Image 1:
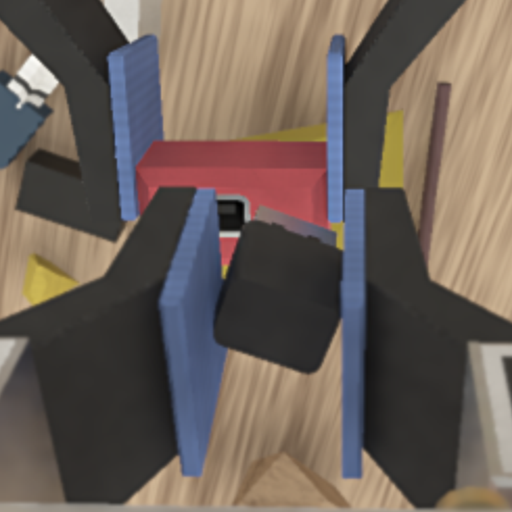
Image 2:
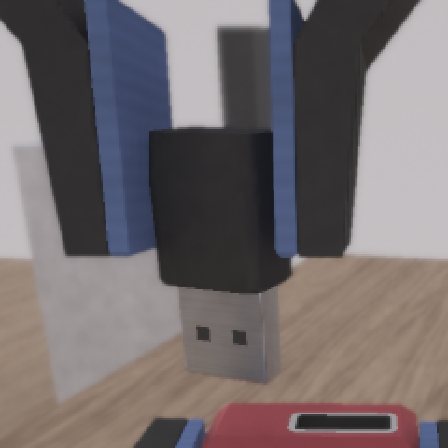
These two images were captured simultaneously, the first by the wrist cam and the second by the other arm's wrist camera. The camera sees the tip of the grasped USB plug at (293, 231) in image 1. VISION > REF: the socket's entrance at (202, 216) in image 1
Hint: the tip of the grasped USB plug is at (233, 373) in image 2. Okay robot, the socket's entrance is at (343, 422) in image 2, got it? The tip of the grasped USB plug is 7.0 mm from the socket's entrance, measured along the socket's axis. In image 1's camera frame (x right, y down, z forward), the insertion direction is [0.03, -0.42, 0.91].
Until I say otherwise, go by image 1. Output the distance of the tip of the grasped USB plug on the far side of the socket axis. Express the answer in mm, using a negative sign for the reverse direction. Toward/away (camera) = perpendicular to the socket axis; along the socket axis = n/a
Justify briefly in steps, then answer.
Image 1: tip at (293, 231), socket at (202, 216)
Image 2: tip at (233, 373), socket at (343, 422)
Let g be the gap along the axis, d the offset away from image 1's camera, and s the offset to the right in image 1
s ≈ 13.4 mm
In image 1 it looks -3.1 mm out along the axis: 0.4 g + 0.91 d - 0.11 s = -3.1
In image 2 it looks 6.6 mm out along the axis: 0.92 g + 0.36 d + 0.14 s = 6.6
Solving: g = 7.0 mm, d = -4.9 mm
Answer: -4.9

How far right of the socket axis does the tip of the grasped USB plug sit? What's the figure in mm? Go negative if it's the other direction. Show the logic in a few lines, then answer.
Tip at (293, 231), socket at (202, 216)
Gap along the axis ≈ 7.0 mm
Pushed straight in, it lands at (296, 213)
Its miss has a component of 88.9 px right
Scale that way ≈ 6.65 px/mm
Offset = 88.9 / 6.65 = 13.4 mm
Answer: +13.4

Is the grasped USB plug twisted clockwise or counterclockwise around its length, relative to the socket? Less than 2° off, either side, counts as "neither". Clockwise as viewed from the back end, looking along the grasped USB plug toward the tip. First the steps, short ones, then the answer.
Across its tip, its midline runs from (254, 217) to (332, 245)
Matched to the socket, that would run from (251, 230) to (335, 231)
So it's rolled about 21° clockwise
Answer: Clockwise

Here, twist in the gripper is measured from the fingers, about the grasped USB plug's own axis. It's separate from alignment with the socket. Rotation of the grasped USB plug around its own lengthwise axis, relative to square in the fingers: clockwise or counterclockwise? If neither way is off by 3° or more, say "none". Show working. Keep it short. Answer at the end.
Across its tip, its midline runs from (254, 217) to (332, 245)
Square in the fingers, that would run from (251, 230) to (335, 231)
So it's rolled about 21° clockwise
Answer: Clockwise
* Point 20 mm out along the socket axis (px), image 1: (179, 271)
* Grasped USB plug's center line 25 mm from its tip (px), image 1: (279, 310)
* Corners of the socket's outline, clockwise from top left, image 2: (297, 414), (390, 415), (390, 430), (294, 430)
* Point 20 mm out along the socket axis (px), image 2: (341, 272)
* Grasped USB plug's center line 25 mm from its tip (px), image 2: (218, 169)
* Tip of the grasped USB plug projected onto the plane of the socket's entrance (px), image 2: (237, 423)
